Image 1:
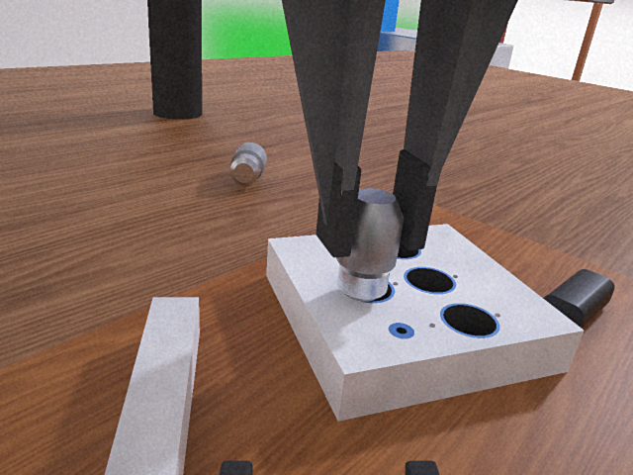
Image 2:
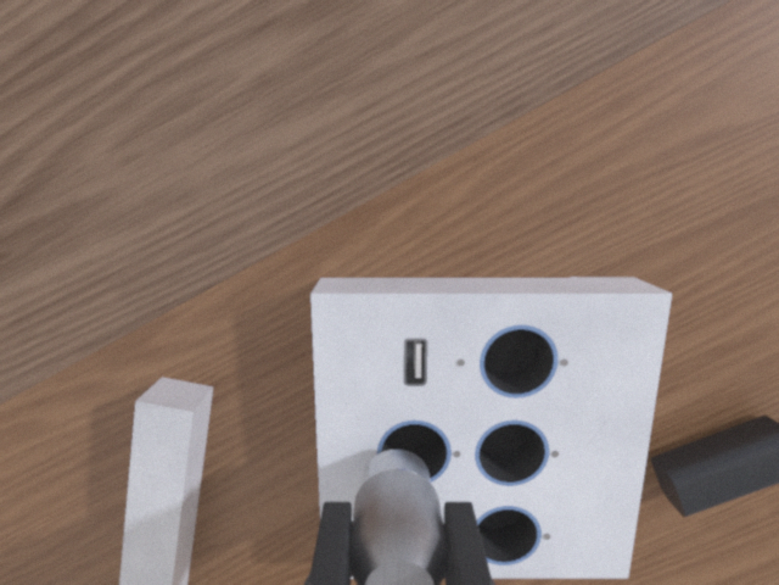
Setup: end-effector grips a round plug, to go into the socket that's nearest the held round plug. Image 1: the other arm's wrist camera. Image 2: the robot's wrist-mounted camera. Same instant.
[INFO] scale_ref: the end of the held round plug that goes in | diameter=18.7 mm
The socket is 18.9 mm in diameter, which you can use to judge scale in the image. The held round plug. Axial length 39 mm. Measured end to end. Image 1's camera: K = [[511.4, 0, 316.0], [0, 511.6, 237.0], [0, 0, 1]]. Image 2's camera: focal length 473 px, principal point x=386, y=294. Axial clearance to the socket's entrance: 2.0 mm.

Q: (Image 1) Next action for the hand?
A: Shift the round plug 2.2 mm to the right and 6.8 mm further from the camera. Then push it straight in.
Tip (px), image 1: x=361, y=291
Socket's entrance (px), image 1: x=367, y=287
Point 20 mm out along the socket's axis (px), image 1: x=374, y=241
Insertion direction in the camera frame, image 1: [-0.08, 0.89, 0.45]
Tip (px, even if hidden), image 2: x=395, y=473
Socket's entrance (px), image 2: x=414, y=453
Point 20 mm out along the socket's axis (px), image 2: x=418, y=501
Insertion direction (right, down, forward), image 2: [0.00, -0.25, 0.97]
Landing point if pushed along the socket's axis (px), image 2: x=395, y=468
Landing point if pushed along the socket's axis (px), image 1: x=360, y=296
